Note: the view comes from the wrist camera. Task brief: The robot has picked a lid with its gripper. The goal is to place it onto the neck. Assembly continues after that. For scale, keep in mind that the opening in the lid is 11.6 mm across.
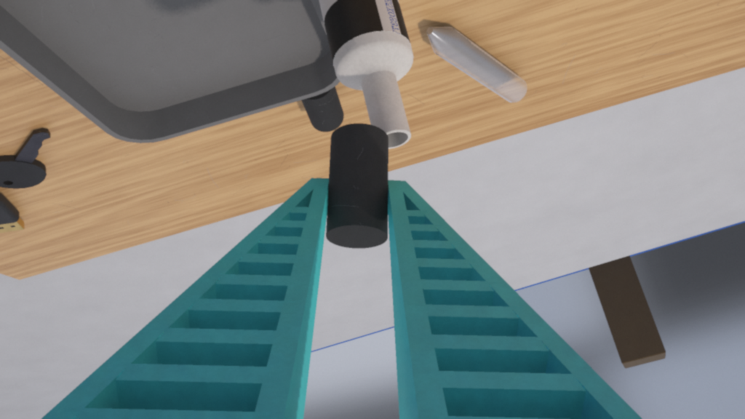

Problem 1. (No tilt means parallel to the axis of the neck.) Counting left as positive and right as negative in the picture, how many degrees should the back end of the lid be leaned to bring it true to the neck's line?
-13°
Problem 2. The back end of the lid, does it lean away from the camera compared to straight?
No
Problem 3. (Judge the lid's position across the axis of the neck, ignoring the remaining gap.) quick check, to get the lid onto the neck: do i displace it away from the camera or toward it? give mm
away from the camera, 10.8 mm
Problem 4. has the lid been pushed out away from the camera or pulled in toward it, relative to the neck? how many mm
pulled in toward the camera, 10.8 mm
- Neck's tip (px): [393, 139]
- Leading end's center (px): [359, 137]
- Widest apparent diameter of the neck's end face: 37 px
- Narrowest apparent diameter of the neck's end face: 17 px
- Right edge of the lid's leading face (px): [388, 136]
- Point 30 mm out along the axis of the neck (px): [418, 239]
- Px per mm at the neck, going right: 3.6
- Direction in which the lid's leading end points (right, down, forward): [0.02, -0.91, 0.41]
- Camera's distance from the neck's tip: 18.7 cm
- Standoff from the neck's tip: 2.7 mm
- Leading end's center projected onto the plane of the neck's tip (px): [357, 129]
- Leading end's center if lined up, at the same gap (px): [395, 148]
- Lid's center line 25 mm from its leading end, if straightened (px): [379, 224]
